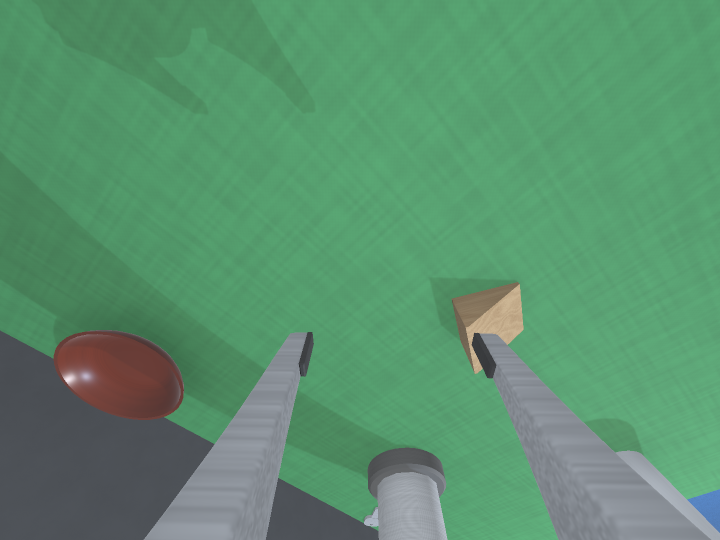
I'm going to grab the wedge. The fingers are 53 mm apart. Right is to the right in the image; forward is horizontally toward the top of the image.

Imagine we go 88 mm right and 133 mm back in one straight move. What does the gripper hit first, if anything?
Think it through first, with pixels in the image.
Path of the gripper's tip: (392, 338) to (542, 532)
Height above the table: 122 mm to 122 mm
Nothing is in the way.
Answer: Nothing
